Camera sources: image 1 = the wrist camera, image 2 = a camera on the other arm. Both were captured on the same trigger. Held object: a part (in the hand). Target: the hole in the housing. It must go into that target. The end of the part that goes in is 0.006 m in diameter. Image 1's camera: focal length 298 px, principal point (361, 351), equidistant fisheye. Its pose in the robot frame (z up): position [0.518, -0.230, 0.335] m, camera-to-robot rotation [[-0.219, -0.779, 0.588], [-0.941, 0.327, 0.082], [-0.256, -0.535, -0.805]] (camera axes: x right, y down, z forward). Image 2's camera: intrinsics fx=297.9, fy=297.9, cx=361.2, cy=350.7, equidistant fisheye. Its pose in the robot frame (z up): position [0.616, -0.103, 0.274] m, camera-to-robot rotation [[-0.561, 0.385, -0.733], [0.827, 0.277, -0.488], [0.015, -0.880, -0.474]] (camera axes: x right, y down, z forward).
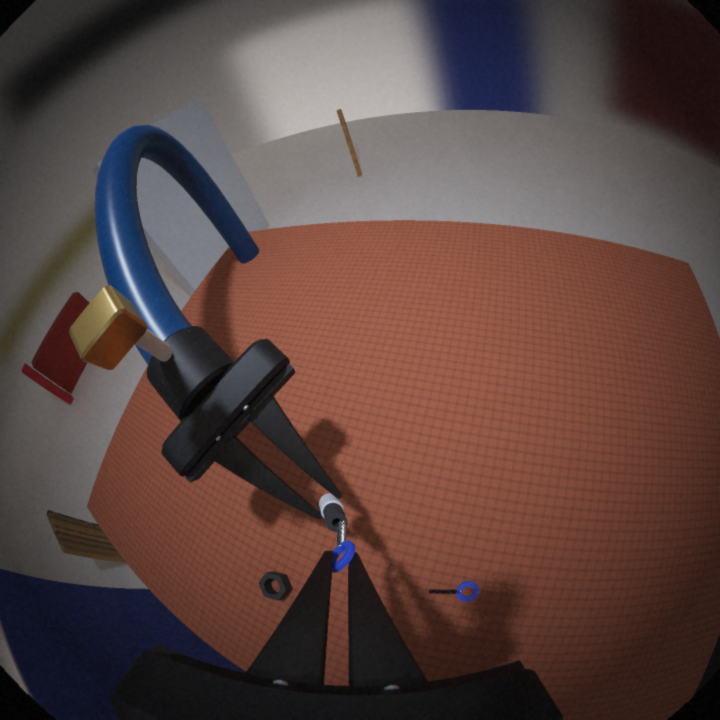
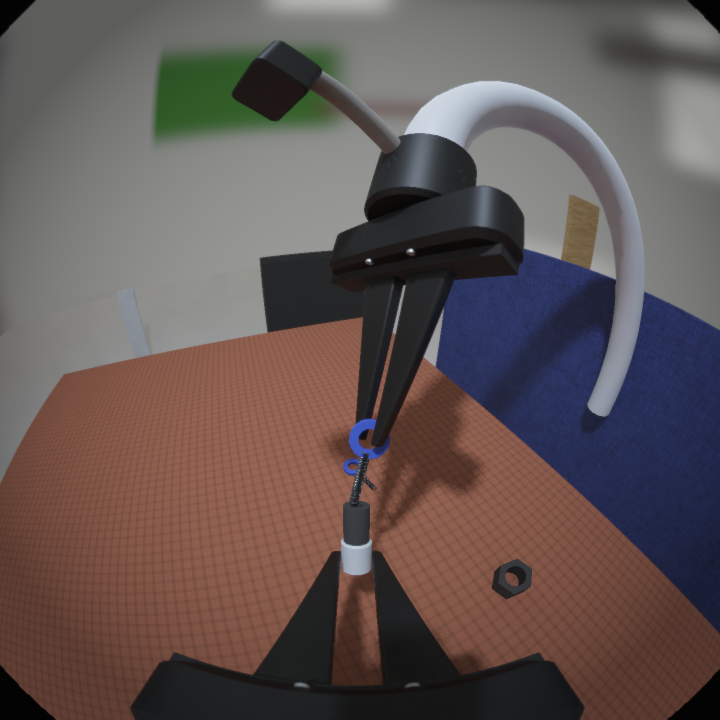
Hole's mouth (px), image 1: (336, 522)
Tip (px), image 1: (342, 523)
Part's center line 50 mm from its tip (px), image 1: (340, 566)
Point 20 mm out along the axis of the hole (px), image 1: (340, 533)
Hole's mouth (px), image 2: (356, 505)
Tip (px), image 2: (353, 502)
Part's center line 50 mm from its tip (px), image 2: (373, 422)
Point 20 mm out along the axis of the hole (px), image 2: (356, 473)
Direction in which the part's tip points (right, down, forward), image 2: [-0.23, 0.97, -0.10]
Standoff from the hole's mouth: 0.8 mm
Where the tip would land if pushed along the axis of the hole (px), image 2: (353, 503)
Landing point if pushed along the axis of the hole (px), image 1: (341, 523)

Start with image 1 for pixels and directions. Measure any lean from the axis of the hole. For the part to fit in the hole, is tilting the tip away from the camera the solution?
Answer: Yes

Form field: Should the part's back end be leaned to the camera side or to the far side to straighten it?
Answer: The back end should be leaned 5° to the camera side.

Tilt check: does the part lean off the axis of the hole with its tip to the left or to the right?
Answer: Right

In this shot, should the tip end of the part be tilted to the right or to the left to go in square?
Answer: It should be tilted to the left.

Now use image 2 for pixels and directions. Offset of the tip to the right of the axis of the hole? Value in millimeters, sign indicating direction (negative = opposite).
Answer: -1.7

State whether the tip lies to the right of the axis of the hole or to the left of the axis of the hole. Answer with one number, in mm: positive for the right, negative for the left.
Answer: -1.7
